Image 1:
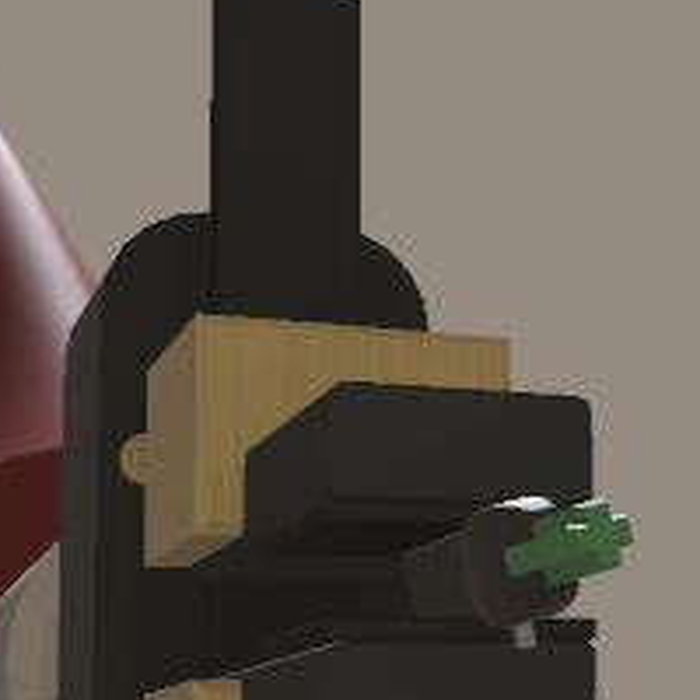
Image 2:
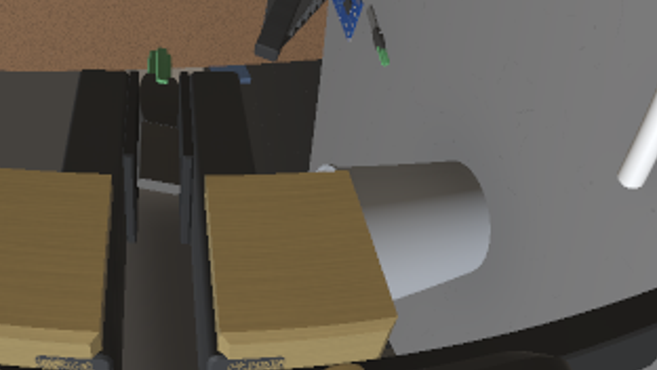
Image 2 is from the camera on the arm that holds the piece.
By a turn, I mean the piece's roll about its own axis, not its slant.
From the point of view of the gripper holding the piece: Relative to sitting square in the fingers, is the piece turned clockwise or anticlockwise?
Clockwise
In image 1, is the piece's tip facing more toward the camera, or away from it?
Toward
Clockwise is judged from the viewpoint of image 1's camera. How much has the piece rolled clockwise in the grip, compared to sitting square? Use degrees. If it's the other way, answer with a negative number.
-14.1
